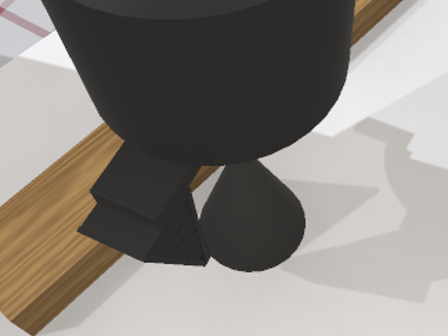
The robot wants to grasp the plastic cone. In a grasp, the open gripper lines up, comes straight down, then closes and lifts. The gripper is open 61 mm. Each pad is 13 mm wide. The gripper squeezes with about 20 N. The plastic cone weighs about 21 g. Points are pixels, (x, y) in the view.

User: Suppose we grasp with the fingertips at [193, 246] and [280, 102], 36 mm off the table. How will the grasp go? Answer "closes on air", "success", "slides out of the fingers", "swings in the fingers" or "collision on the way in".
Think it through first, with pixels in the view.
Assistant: Way in: clear.
The fingers overlap it by 14 mm from their tips.
Width at the pads: 12 mm
Once gripped, the pads press on it about 20° from head-on.
Weight: about 21 g
Center of mass: [249, 205], 1 mm horizontally from the middle of where it's gripped
The pads can hold that.
Answer: success
